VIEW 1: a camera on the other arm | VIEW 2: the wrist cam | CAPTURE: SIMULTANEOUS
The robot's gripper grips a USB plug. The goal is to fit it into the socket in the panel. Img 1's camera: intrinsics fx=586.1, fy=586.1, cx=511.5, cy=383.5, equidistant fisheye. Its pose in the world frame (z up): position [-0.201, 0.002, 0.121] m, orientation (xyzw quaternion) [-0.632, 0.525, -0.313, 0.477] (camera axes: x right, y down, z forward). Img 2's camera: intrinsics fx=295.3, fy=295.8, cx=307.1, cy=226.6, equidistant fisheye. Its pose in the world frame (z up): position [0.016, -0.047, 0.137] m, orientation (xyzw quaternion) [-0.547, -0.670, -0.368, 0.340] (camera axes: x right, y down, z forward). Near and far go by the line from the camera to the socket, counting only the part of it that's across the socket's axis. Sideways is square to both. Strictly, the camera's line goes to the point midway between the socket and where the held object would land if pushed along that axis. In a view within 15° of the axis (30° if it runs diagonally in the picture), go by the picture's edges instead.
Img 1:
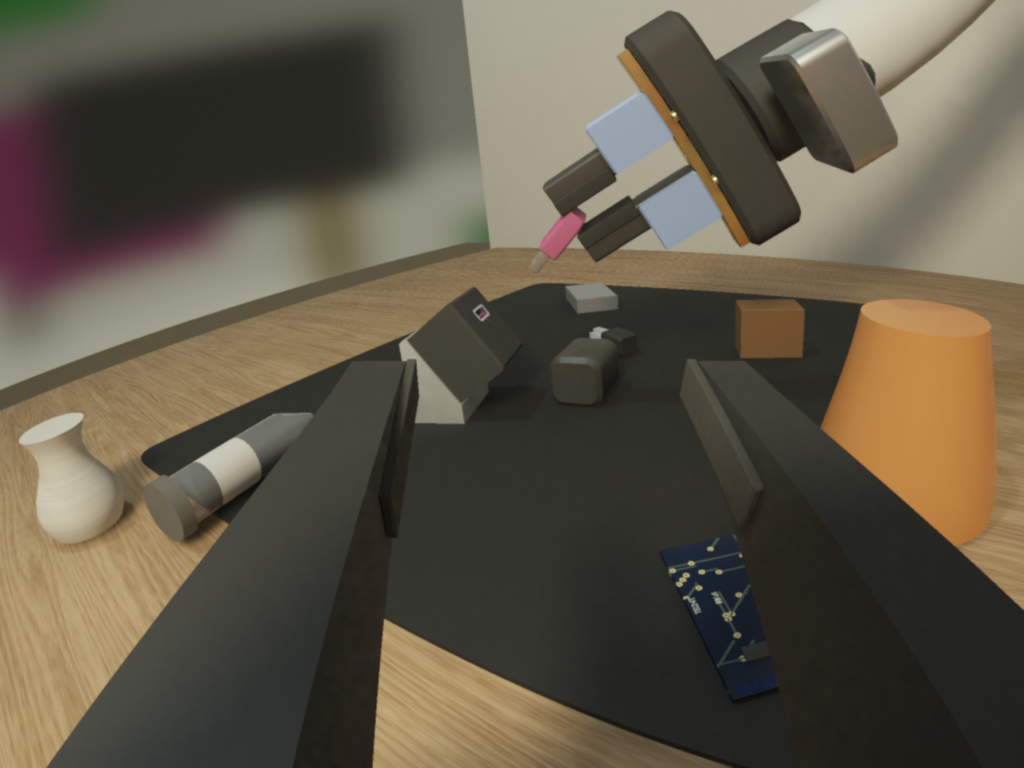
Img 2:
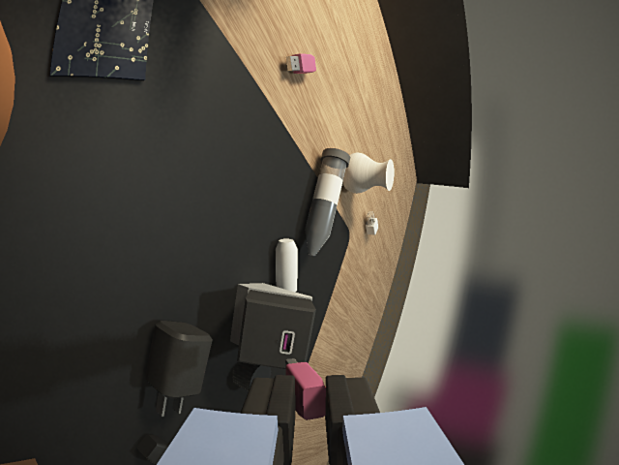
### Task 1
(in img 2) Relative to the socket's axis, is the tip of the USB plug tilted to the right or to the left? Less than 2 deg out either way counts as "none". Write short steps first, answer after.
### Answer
Tip at [290, 370]
30 mm back along its center line: [309, 396]
If it were straight, that would be at [293, 402]
The difference has a component of 16.3 px to the right
At about 2.61 px/mm, that's 16.3 / 2.61 = 6.2 mm
Its tail end leans asin(6.2 / 30) = 12° that way, so its tip points to the left
Answer: left

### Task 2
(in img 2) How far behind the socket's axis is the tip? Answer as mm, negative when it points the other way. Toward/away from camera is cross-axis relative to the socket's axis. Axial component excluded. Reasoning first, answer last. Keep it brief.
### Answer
Img 2: tip at [290, 370], socket at [287, 342]
Img 1: tip at [534, 267], socket at [481, 312]
Let g be the gap along the axis, d the offset away from img 2's camera, and s the offset to the right in img 2
s ≈ 0.2 mm
In img 2 it looks 13.6 mm out along the axis: 0.35 g + 0.94 d = 13.6
In img 1 it looks 34.4 mm out along the axis: 0.92 g + 0.38 d - 0.1 s = 34.4
Solving: g = 37.2 mm, d = 0.6 mm
Answer: 0.6

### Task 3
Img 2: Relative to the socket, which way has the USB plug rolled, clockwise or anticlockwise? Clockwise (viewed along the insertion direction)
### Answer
anticlockwise

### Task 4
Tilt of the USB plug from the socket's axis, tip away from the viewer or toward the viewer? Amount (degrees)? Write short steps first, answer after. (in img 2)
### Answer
Tip at [290, 370]
30 mm back along its center line: [309, 396]
If it were straight, that would be at [293, 402]
The difference has a component of 3.0 px toward the viewer
At about 2.11 px/mm, that's 3.0 / 2.11 = 1.4 mm
Its tail end leans asin(1.4 / 30) = 3° that way, so its tip points away from the viewer
Answer: away, 3 deg
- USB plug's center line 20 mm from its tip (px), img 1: [558, 237]
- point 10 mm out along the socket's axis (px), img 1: [495, 301]
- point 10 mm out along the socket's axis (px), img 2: [287, 348]
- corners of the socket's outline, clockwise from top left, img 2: [284, 332], [293, 333], [289, 352], [281, 351]
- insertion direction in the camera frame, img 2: [-0.10, 0.04, 0.99]
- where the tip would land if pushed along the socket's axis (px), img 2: [287, 343]
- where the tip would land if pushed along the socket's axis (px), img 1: [481, 311]
